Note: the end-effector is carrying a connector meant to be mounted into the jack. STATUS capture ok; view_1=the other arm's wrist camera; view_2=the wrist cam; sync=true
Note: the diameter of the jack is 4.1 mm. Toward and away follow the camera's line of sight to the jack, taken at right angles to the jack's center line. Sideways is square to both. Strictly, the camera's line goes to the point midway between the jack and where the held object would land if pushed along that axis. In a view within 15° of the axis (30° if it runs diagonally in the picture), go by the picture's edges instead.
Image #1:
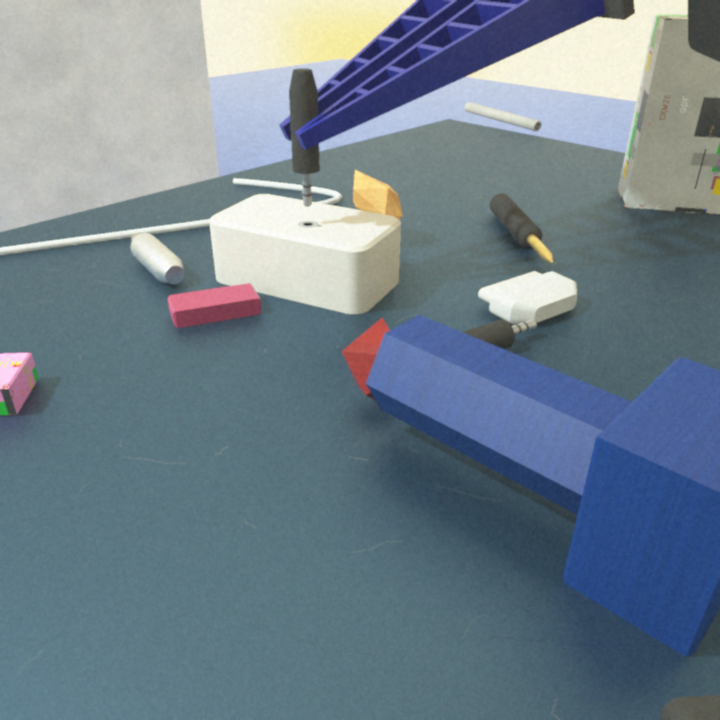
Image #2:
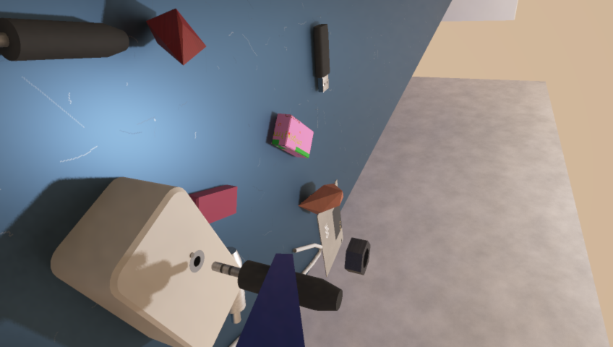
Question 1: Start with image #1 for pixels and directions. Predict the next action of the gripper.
It's lined up and straight, so slide it straight in.
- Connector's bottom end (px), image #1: [307, 205]
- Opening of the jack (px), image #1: [308, 224]
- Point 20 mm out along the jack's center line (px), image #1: [306, 174]
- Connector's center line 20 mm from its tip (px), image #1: [305, 154]
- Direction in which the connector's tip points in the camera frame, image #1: [0.00, 0.85, 0.52]
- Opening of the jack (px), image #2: [197, 261]
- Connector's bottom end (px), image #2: [213, 265]
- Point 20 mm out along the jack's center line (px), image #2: [242, 273]
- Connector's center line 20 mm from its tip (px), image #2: [260, 278]
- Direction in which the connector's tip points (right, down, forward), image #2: [-0.92, -0.13, 0.38]
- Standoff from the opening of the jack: 7.5 mm
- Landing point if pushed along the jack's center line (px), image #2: [197, 261]
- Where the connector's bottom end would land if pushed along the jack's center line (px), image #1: [308, 224]
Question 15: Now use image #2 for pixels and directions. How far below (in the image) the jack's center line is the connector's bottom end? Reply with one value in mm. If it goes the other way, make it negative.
0.0
